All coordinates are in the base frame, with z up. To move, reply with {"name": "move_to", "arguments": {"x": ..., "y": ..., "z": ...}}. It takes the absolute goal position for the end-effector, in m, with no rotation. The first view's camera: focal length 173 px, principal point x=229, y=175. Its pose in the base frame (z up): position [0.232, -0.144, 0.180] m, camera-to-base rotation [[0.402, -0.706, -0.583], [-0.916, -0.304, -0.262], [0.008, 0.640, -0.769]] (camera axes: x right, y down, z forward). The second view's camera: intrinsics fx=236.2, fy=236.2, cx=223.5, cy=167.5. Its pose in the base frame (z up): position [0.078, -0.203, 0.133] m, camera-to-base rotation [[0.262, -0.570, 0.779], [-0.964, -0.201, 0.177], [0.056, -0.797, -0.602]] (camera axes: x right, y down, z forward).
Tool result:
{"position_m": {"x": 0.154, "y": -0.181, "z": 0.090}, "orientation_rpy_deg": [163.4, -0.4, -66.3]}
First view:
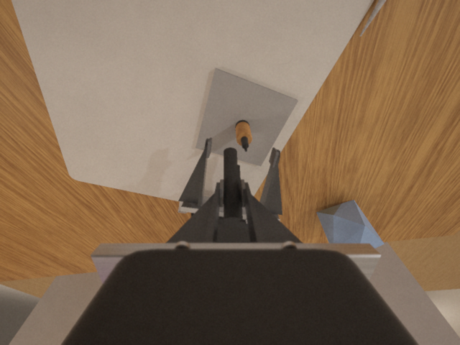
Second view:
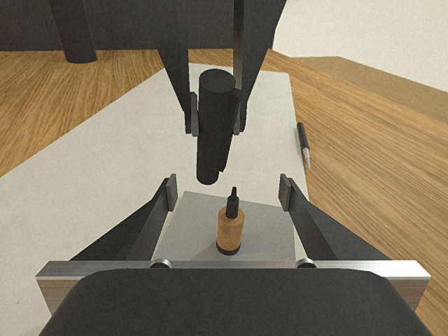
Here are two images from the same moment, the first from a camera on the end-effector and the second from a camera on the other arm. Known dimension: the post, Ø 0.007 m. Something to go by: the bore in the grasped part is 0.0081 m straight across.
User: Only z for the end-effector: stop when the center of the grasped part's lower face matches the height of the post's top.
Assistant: {"name": "move_to", "arguments": {"x": 0.154, "y": -0.181, "z": 0.084}}

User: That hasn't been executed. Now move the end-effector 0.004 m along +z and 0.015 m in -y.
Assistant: {"name": "move_to", "arguments": {"x": 0.154, "y": -0.196, "z": 0.094}}
